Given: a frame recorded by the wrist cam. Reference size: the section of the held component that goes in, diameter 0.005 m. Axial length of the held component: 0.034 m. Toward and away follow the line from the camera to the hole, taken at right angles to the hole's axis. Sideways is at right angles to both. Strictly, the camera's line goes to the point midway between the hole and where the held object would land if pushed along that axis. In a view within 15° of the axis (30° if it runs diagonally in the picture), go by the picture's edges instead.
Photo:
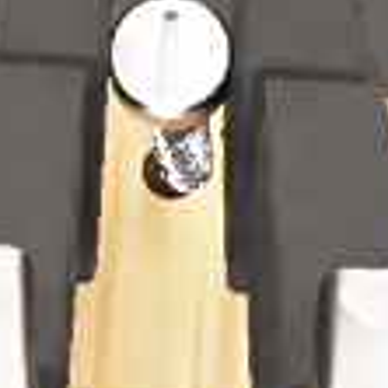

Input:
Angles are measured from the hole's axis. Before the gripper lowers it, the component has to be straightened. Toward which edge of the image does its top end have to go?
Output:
Right
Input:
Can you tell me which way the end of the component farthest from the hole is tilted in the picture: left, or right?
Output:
Left
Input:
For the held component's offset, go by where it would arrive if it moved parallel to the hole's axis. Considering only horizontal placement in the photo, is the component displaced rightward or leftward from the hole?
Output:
It's displaced rightward.
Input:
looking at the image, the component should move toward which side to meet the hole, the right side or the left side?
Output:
the left side
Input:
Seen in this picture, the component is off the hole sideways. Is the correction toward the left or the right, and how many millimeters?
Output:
Toward the left, 1 mm
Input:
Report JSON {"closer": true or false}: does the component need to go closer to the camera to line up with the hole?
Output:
{"closer": false}
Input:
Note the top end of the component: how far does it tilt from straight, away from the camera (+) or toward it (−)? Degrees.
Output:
-6°
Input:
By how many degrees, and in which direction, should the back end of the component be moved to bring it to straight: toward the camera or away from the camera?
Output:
6°, away from the camera
